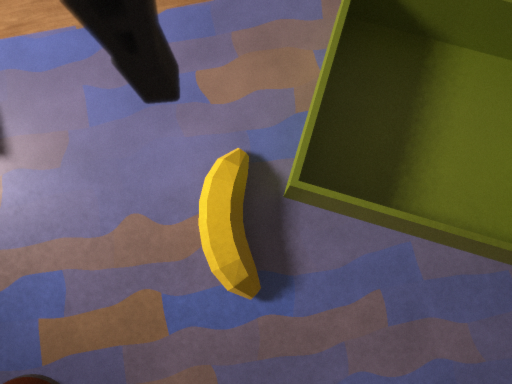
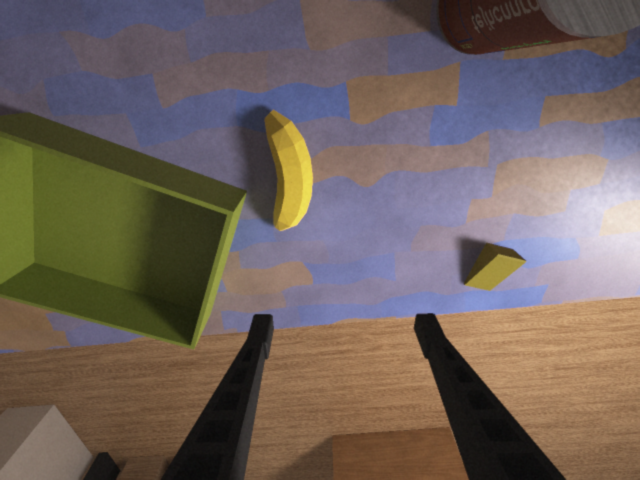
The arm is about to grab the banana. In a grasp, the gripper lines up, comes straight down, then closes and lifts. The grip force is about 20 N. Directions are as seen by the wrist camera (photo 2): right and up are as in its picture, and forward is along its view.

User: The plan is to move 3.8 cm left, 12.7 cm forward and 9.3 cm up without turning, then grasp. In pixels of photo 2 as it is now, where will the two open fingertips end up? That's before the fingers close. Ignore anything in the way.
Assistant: [250, 175] and [326, 175]

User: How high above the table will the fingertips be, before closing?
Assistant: 1.0 cm

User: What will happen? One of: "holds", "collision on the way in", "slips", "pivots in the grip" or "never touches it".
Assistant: holds

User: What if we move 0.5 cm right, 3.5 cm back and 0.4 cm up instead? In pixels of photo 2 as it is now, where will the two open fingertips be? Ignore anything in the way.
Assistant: [273, 335] and [457, 335]

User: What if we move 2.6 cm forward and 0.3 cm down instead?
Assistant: [280, 316] and [400, 315]
